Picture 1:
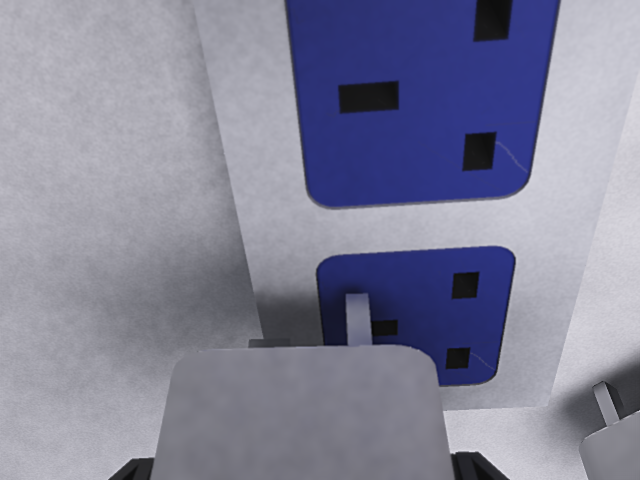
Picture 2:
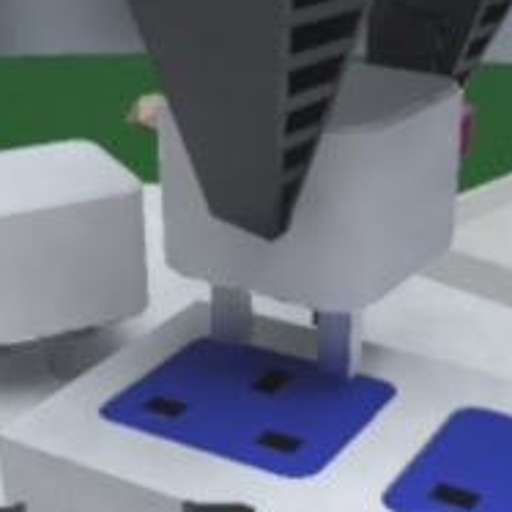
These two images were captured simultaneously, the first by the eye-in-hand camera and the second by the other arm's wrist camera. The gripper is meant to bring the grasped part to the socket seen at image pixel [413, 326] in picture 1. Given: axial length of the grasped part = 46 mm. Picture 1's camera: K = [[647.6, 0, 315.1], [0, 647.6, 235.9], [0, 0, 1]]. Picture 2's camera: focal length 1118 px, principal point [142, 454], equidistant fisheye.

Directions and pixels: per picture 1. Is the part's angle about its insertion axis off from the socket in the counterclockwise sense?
No.
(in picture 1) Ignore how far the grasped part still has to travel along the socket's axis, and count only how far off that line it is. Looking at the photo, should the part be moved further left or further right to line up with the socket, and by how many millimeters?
Further right, 21.0 mm
